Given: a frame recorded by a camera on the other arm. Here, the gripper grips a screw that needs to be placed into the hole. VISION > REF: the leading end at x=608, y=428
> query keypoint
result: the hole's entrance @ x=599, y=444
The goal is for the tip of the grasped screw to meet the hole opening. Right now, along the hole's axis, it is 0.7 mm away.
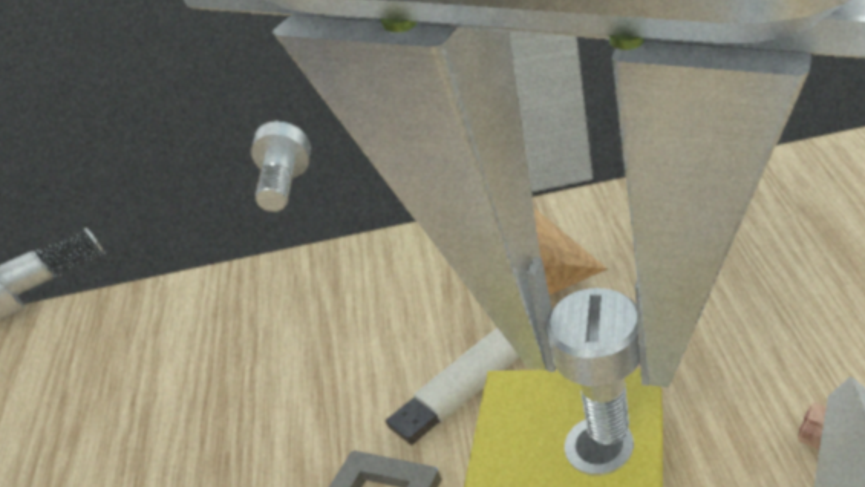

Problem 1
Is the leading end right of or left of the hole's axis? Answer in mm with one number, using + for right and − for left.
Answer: 3.2
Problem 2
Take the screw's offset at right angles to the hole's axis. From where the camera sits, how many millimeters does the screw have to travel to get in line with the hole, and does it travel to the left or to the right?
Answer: 3.2 mm, to the left
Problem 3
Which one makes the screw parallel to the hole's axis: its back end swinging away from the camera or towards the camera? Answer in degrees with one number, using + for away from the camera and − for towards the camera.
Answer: 0
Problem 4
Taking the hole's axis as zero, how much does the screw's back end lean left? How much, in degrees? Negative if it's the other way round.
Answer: 0
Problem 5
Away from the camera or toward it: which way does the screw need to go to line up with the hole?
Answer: toward
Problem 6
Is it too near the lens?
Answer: No
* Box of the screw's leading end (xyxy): [588, 411, 628, 445]
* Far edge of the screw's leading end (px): x=606, y=412
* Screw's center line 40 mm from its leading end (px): x=595, y=331
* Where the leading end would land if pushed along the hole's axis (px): x=608, y=429
